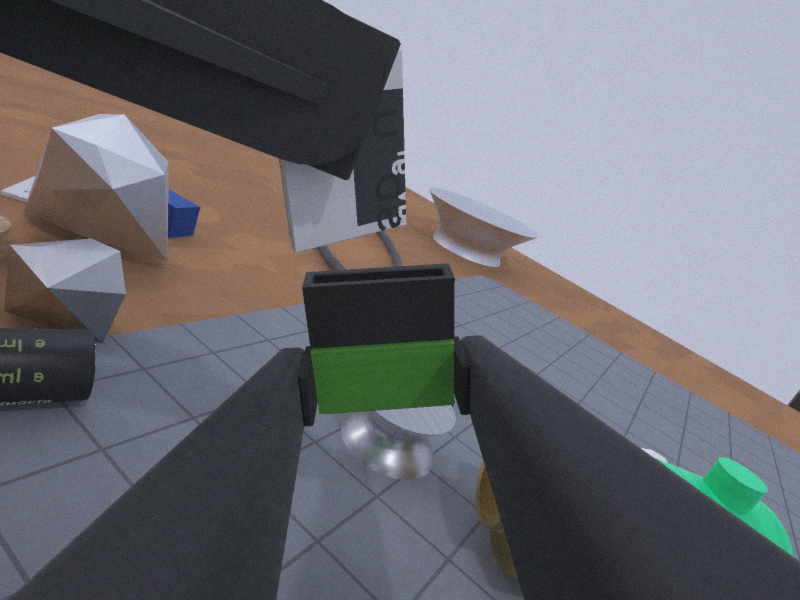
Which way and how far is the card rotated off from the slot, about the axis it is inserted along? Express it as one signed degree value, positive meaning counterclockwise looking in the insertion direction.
+30°

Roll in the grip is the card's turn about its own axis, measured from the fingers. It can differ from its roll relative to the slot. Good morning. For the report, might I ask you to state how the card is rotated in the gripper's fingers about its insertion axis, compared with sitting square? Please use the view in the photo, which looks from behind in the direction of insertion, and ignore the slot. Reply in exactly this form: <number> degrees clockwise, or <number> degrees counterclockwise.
30 degrees counterclockwise

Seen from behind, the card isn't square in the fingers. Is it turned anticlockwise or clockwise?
anticlockwise

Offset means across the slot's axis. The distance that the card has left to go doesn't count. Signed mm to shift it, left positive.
-5 mm

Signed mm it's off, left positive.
5 mm

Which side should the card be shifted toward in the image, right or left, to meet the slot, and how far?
Right, 5 mm

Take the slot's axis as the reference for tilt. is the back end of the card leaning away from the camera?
no
